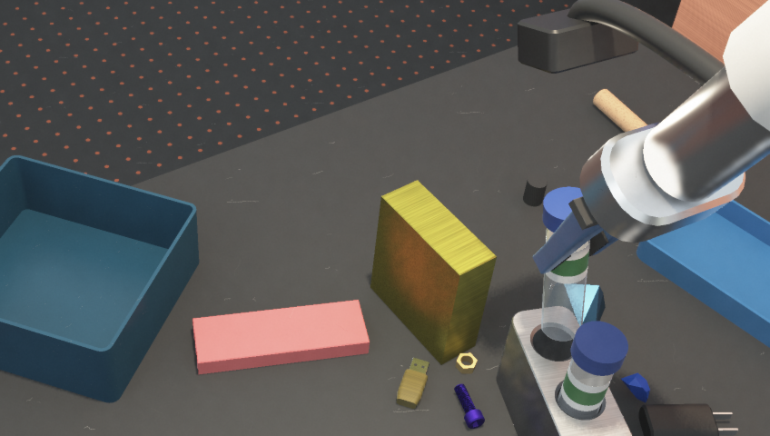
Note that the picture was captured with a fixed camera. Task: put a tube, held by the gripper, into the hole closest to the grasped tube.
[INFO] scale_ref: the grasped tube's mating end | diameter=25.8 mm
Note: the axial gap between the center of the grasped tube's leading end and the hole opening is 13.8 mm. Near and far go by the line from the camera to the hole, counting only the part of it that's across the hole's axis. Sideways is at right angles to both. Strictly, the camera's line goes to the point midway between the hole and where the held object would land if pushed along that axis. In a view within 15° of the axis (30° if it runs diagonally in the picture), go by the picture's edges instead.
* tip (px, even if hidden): (561, 327)
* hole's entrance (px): (554, 341)
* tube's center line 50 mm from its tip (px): (565, 269)
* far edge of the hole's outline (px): (559, 326)
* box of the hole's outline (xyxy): [533, 324, 575, 359]
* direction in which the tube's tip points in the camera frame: [0.06, 0.77, 0.64]
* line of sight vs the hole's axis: 41 degrees
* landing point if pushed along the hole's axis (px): (556, 340)
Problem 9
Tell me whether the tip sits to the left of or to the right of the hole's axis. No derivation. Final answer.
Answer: right
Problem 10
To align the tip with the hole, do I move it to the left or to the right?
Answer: left
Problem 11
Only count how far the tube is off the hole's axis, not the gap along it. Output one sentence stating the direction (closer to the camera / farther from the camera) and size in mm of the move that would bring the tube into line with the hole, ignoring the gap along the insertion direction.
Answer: Move it 1 mm closer to the camera.
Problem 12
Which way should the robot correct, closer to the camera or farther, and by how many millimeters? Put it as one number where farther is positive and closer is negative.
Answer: -1 mm
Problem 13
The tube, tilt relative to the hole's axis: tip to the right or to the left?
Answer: right
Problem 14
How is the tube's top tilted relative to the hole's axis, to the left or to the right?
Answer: left
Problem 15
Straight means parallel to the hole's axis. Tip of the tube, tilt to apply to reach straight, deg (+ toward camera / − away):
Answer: -2°
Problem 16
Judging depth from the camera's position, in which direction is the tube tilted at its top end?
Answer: Away from the camera's position
